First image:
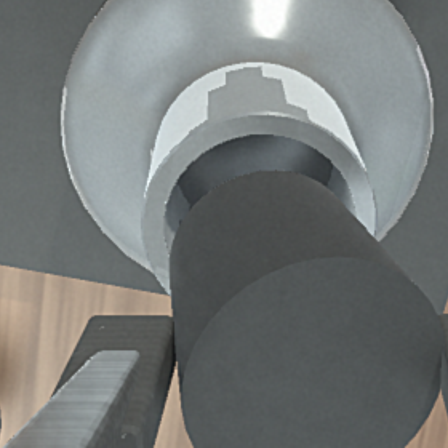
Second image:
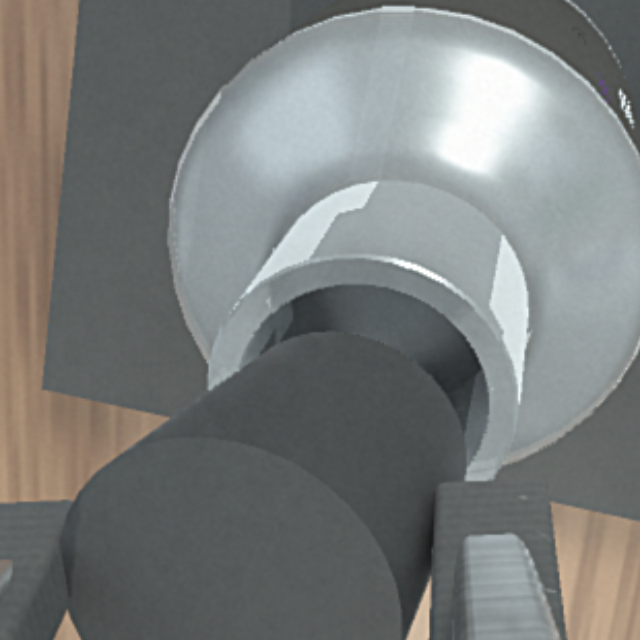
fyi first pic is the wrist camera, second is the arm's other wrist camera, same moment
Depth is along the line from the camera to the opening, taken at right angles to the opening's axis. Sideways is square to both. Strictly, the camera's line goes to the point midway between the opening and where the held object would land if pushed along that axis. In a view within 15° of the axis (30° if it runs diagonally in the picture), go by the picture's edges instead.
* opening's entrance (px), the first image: (260, 225)
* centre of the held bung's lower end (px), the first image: (264, 258)
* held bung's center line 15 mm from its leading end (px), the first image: (289, 316)
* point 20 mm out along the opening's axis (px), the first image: (267, 290)
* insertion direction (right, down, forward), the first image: [-0.10, -0.25, 0.96]
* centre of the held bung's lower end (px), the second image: (345, 448)
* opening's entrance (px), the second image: (363, 401)
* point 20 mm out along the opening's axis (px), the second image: (329, 493)
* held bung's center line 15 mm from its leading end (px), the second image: (290, 519)
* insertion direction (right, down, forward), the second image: [0.00, -0.37, 0.93]
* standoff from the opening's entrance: 10.9 mm
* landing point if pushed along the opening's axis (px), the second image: (363, 401)
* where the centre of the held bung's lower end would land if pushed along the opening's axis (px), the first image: (260, 225)
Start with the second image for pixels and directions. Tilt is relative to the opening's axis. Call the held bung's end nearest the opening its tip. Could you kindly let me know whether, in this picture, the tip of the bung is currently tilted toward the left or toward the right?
The tip is tilted toward the right.
